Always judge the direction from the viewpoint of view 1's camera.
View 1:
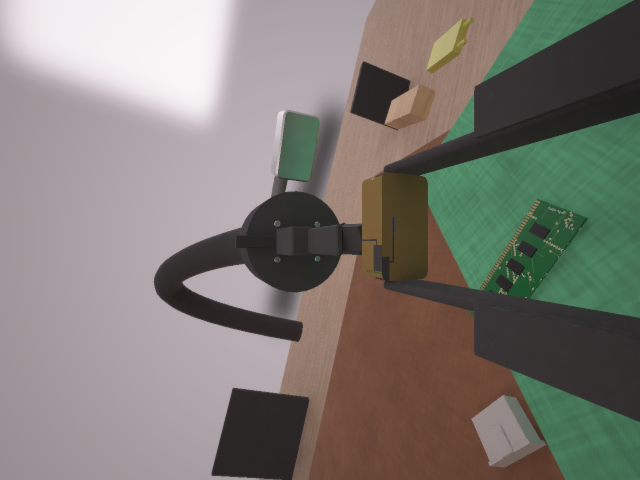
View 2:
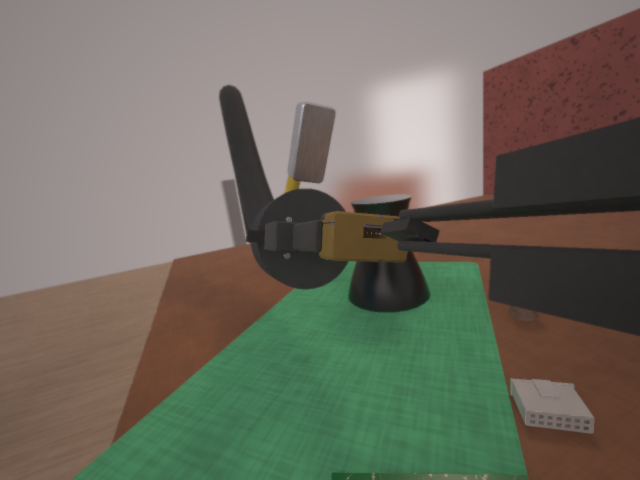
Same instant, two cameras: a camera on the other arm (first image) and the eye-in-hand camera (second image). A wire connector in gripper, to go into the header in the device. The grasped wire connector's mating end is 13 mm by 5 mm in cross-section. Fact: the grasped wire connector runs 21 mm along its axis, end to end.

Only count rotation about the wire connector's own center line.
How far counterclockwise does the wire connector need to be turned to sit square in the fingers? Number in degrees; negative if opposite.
-20

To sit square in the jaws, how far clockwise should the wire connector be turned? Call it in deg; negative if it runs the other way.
20

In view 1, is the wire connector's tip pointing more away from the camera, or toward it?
Toward
